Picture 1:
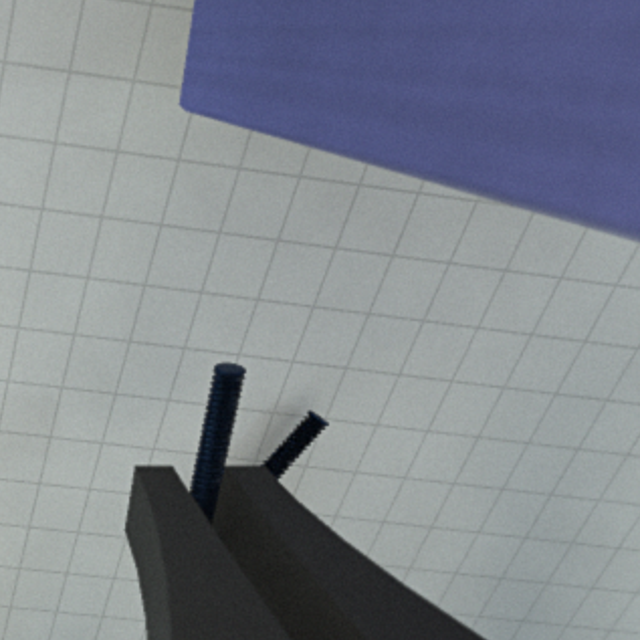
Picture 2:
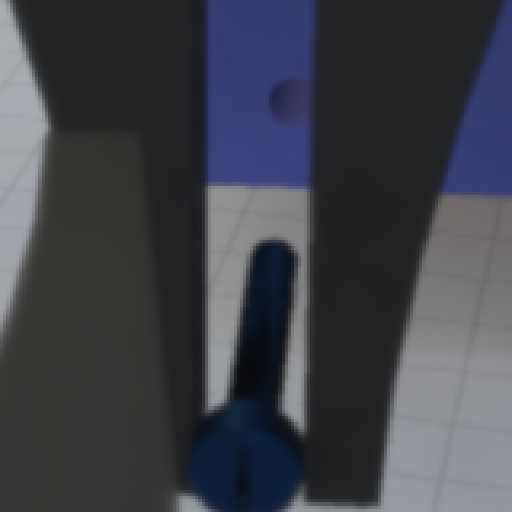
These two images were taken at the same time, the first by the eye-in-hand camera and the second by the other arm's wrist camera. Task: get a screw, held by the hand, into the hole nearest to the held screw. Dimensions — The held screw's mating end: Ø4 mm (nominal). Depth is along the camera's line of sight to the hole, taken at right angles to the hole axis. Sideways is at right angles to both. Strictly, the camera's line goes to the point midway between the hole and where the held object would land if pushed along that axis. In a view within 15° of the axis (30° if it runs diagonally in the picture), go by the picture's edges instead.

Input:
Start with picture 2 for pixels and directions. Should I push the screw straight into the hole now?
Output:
Yes. It's lined up and straight, so guide it straight in.
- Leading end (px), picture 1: (230, 367)
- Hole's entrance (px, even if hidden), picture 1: (282, 117)
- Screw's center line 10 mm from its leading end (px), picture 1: (215, 439)
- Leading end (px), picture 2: (273, 259)
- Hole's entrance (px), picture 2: (295, 102)
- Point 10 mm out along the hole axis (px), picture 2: (288, 153)
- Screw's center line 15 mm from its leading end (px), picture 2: (259, 363)
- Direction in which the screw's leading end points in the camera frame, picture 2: [0.17, -0.50, 0.85]
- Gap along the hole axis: 28.4 mm
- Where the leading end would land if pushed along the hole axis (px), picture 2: (294, 102)
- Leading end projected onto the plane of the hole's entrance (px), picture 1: (281, 117)
